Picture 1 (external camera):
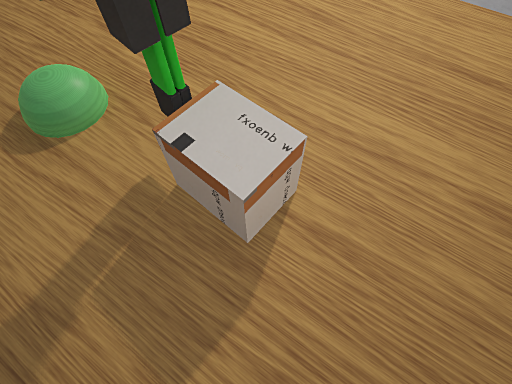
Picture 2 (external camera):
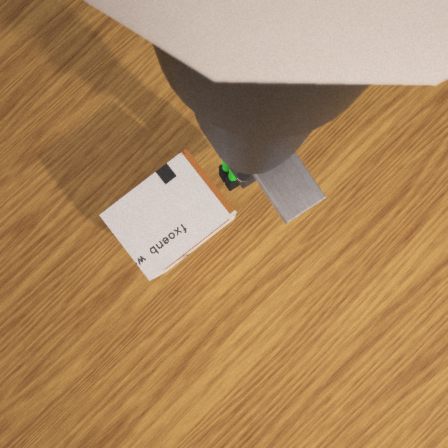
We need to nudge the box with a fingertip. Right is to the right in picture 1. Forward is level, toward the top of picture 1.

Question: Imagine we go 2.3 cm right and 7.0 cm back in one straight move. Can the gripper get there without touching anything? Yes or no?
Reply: No
